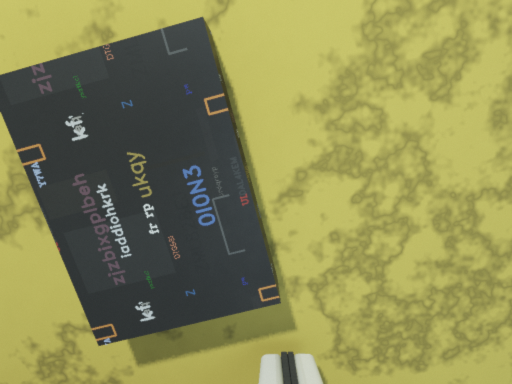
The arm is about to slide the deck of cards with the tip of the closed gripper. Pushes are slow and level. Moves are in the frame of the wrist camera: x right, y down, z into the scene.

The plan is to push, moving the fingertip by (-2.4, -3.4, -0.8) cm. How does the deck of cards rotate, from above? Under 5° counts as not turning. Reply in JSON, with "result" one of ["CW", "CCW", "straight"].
{"result": "straight"}

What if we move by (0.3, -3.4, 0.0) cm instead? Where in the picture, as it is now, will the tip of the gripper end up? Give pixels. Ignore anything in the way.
(295, 267)
